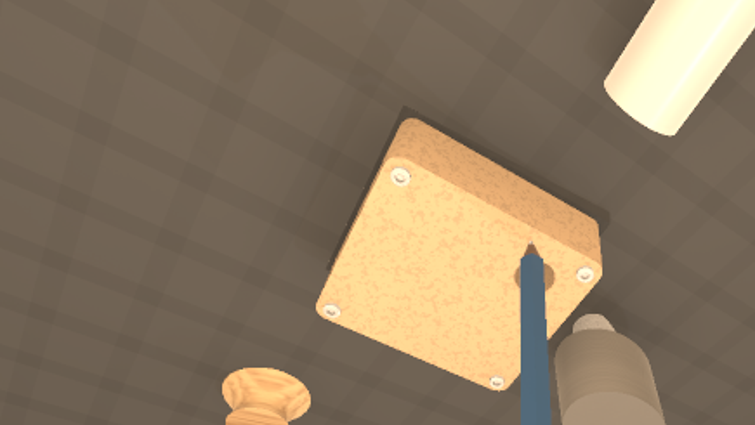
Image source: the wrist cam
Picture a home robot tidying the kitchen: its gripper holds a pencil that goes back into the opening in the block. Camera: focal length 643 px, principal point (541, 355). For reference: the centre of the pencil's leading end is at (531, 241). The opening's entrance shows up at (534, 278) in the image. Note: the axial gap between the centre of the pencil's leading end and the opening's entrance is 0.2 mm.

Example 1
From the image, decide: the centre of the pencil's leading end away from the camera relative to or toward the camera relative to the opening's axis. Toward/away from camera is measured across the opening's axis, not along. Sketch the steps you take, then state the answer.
Leading end at (531, 241), opening at (534, 278)
Gap along the axis ≈ 0.2 mm
Pushed straight in, it lands at (531, 240)
Its miss has a component of 37.3 px toward the camera
Scale that way ≈ 2.57 px/mm
Offset = 37.3 / 2.57 = 14.5 mm
=> Toward
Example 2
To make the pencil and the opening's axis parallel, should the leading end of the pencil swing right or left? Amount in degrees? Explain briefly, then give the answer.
Leading end at (531, 241)
50 mm back along its center line: (533, 347)
If it were straight, that would be at (526, 347)
The difference has a component of 7.1 px right
At about 3.85 px/mm, that's 7.1 / 3.85 = 1.8 mm
Its back end leans asin(1.8 / 50) = 2° that way, so its leading end points left
=> 2° right
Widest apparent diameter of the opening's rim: 40 px
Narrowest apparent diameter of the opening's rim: 32 px
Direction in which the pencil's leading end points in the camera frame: [-0.03, -0.68, 0.73]
